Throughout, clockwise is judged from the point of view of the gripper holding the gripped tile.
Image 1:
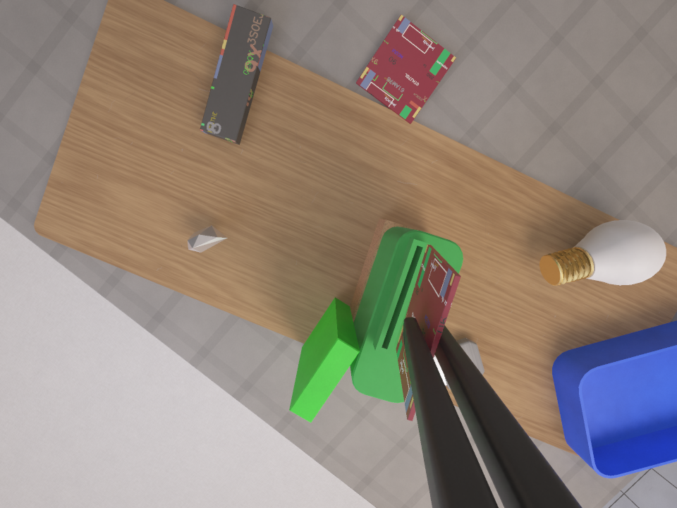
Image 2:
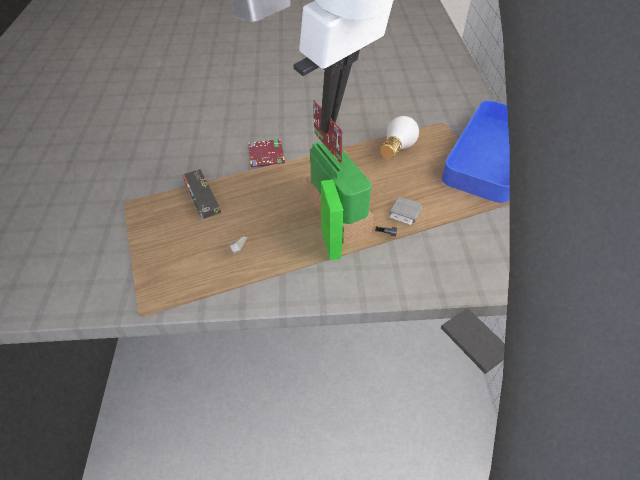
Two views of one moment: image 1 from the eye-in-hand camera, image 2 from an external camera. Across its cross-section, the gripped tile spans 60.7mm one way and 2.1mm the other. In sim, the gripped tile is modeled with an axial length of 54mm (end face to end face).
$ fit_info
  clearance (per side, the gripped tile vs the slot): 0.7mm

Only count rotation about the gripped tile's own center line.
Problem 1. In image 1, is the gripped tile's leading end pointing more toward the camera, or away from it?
away
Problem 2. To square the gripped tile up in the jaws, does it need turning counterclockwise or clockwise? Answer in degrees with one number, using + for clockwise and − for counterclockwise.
-13
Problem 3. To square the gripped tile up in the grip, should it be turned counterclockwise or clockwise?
counterclockwise
